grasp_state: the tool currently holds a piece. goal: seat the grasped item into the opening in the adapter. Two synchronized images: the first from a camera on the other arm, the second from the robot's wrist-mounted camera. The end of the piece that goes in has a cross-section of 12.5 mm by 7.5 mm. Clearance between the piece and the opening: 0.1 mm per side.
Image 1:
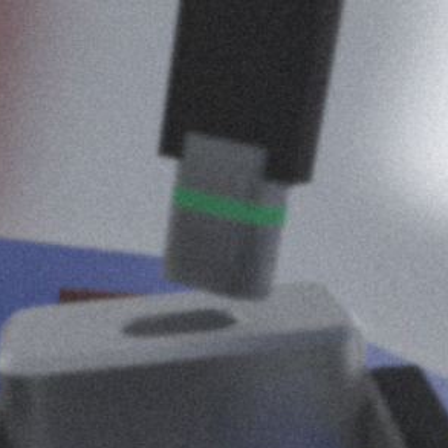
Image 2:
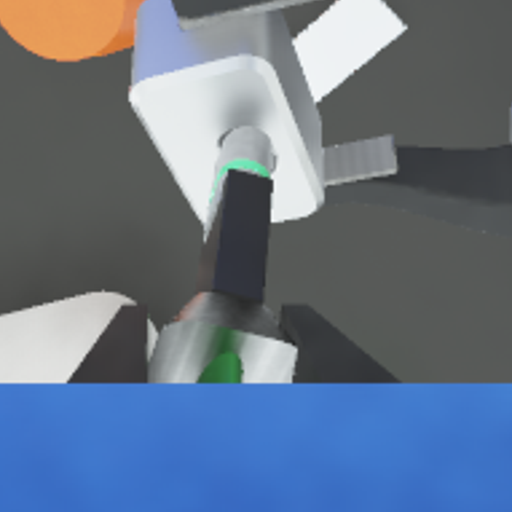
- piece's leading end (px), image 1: (215, 286)
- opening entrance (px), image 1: (180, 322)
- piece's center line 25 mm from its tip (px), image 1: (254, 44)
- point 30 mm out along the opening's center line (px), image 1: (155, 30)
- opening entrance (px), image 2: (248, 155)
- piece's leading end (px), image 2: (243, 158)
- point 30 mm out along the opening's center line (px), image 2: (248, 323)
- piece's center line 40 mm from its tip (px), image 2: (218, 361)
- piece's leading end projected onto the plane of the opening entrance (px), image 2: (243, 138)
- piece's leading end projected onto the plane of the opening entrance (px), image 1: (217, 319)

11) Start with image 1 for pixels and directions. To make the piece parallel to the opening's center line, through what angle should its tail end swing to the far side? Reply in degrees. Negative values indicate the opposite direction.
-2

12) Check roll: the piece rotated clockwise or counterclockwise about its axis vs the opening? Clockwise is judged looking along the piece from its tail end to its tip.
clockwise

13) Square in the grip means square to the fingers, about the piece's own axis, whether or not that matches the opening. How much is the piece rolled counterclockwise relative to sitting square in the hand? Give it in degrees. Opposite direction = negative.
-12

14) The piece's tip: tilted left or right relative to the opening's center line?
left

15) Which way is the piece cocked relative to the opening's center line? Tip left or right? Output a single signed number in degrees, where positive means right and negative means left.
-13

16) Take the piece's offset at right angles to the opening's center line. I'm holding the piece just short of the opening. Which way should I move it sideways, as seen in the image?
Left.
